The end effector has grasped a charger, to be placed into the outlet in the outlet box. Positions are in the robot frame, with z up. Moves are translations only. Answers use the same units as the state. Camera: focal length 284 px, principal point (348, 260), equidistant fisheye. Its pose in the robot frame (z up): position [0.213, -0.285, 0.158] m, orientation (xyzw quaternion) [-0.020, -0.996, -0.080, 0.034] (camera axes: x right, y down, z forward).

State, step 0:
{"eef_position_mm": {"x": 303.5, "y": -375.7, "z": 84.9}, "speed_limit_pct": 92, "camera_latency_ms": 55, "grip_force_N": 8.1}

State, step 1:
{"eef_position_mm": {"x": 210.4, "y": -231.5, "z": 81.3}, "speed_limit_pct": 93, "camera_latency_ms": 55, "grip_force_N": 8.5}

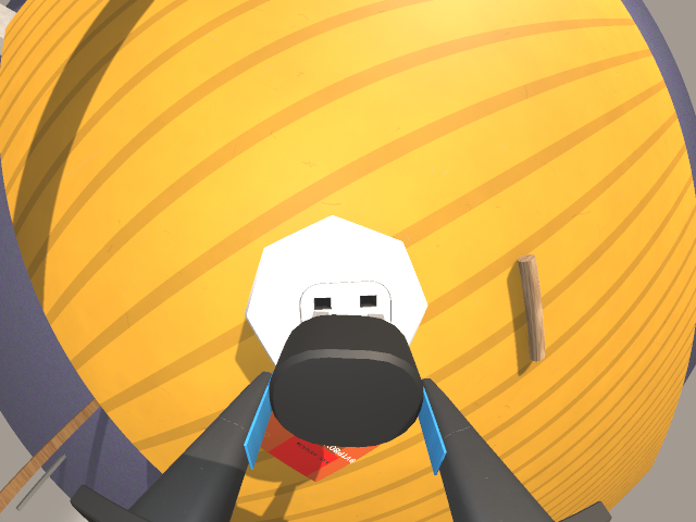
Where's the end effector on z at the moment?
81.3 mm
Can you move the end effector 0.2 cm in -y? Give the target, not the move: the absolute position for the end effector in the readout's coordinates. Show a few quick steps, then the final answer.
Now at {"x": 210.4, "y": -231.5, "z": 81.3}
Move by {"x": 0.0, "y": -2.0, "z": 0.0}
x: 210.4 + 0.0 = 210.4
y: -231.5 - 2.0 = -233.5
z: 81.3 + 0.0 = 81.3
Final answer: {"x": 210.4, "y": -233.5, "z": 81.3}
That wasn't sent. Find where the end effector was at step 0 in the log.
{"x": 303.5, "y": -375.7, "z": 84.9}
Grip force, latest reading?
8.5 N
